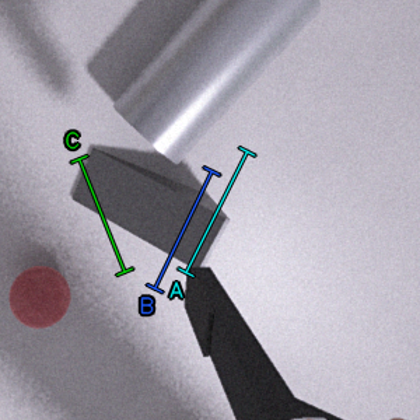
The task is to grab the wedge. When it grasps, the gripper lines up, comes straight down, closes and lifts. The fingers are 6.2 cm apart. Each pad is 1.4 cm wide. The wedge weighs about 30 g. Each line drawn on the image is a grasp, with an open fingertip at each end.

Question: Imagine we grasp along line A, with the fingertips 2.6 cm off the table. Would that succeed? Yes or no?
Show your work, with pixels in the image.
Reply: Open fingertips: [186, 272] and [247, 151]
Way in: clear.
The fingers overlap it by 0.8 cm from their tips.
Width at the pads: 2.8 cm
Once gripped, the pads press on it head-on.
Weight: about 30 g
Center of mass: [160, 210], 2.0 cm horizontally from the middle of where it's gripped
The pads can hold that.
Answer: Yes
